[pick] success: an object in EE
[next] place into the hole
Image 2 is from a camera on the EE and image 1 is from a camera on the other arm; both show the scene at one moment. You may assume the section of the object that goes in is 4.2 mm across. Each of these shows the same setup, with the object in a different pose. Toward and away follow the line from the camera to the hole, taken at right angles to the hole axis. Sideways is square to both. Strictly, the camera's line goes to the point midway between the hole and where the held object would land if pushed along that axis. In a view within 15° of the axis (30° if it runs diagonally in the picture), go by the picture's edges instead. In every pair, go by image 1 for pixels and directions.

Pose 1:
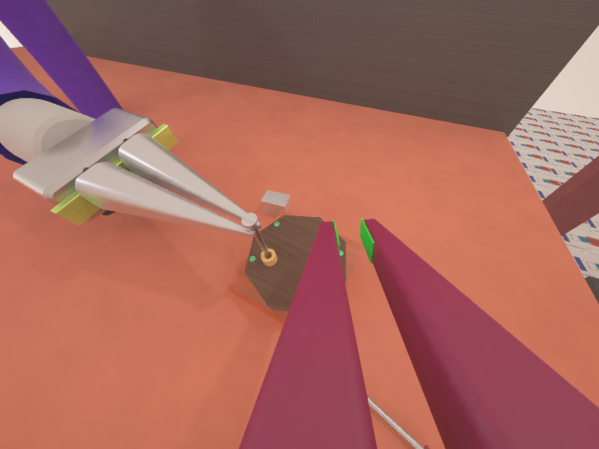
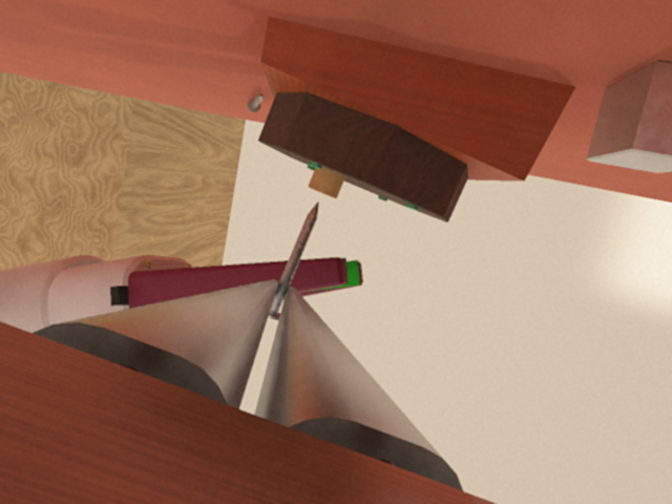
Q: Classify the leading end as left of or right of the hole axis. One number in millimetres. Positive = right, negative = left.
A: 0
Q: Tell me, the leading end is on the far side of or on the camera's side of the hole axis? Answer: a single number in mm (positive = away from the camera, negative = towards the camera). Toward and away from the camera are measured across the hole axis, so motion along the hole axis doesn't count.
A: 0
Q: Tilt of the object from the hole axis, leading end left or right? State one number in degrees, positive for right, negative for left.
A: 0
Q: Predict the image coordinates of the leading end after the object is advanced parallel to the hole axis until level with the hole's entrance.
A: [267, 255]
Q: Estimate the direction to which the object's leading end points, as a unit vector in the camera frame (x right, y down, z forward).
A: [0.06, 0.49, 0.87]

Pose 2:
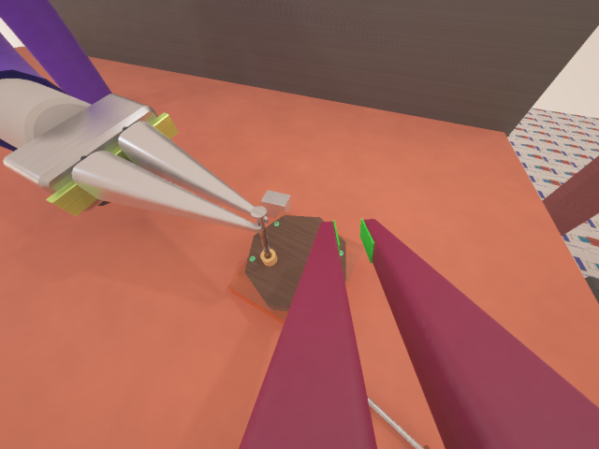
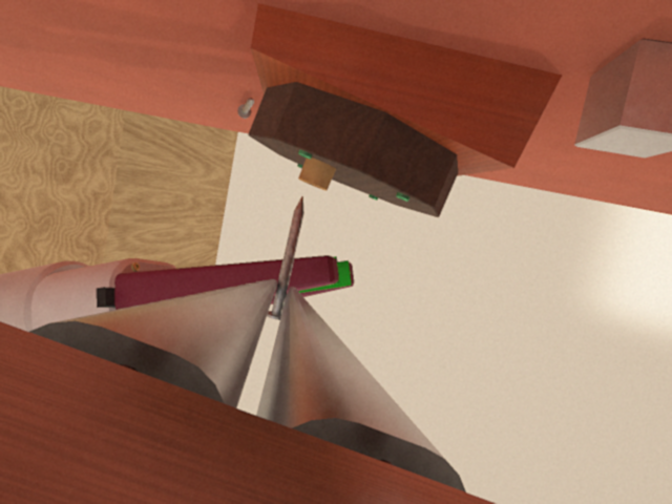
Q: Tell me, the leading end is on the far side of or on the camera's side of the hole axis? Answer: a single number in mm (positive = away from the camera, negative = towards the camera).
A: -3
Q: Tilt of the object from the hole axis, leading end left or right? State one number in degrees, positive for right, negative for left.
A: -8
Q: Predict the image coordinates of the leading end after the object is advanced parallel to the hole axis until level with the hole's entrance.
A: [269, 258]
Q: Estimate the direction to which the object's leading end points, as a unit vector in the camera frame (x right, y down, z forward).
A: [-0.02, 0.62, 0.79]

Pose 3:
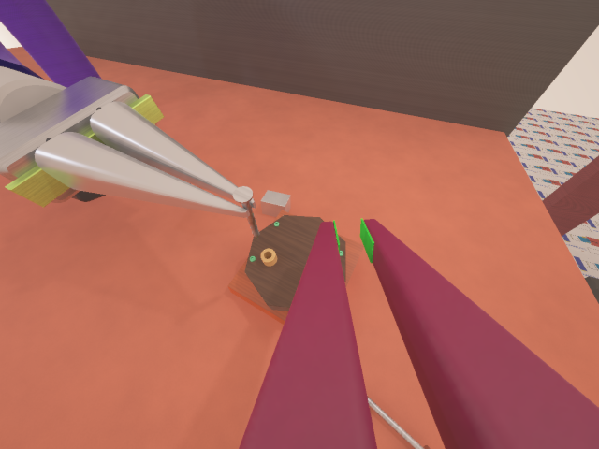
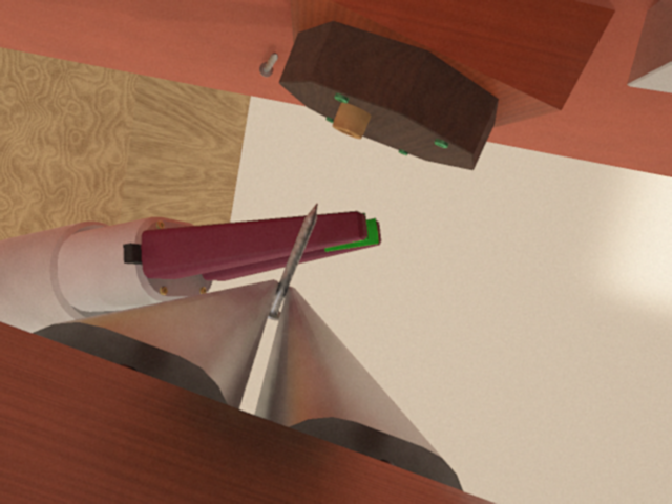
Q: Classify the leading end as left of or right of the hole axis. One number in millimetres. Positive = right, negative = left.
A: -1
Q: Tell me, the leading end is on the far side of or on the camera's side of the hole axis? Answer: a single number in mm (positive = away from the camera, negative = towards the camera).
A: 1
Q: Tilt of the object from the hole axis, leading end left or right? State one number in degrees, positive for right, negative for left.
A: -4
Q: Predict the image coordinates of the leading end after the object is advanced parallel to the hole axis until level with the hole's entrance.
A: [266, 254]
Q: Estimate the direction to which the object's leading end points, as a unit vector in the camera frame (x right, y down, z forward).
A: [-0.05, 0.45, 0.89]

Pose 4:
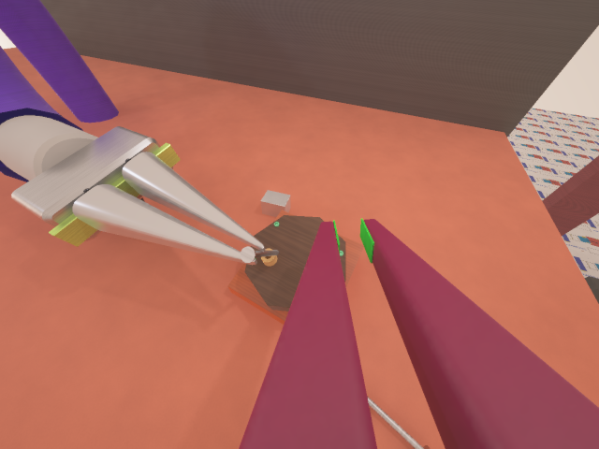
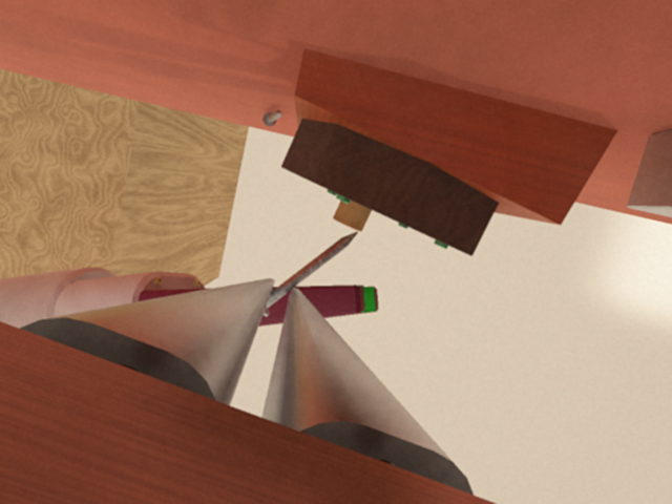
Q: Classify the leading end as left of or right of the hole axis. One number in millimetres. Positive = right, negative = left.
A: 9
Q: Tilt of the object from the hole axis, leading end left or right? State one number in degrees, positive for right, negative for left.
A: 22
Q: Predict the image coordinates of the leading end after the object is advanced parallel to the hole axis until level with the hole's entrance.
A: [279, 252]
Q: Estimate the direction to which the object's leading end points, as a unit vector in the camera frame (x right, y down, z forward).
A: [0.26, 0.07, 0.96]
